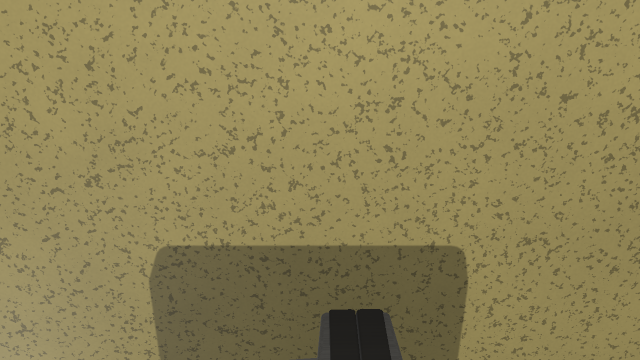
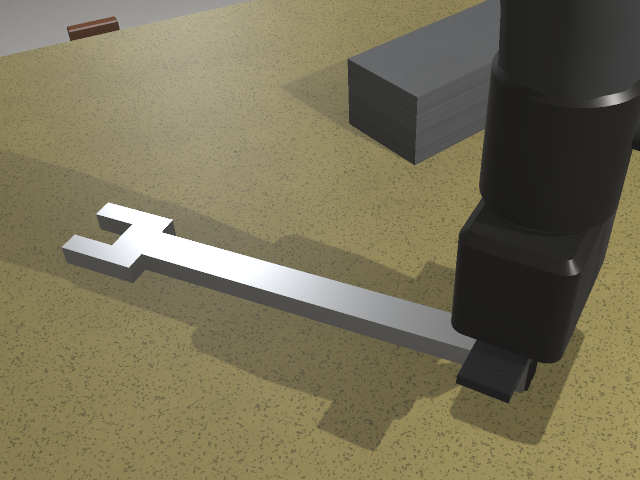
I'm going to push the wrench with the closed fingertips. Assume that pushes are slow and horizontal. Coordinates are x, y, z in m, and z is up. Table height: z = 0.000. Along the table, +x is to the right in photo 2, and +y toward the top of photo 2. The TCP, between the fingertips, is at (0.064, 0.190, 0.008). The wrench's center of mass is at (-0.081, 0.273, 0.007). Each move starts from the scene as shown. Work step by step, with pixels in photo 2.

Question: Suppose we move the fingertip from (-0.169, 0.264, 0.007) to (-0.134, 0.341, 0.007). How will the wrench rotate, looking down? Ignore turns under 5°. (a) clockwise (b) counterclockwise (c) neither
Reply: Center of mass: (250, 278)
Path: (105, 293) to (179, 212)
Looking along the push, its line passes 0.077 m left of the center of mass.
Pushing on the left turns it clockwise.
Answer: a

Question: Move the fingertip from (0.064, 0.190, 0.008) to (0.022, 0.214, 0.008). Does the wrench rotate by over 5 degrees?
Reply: Center of mass: (250, 278)
Path: (514, 375) to (430, 344)
The line of the push goes through the center of mass.
That leaves almost no lever to turn it.
Answer: No.
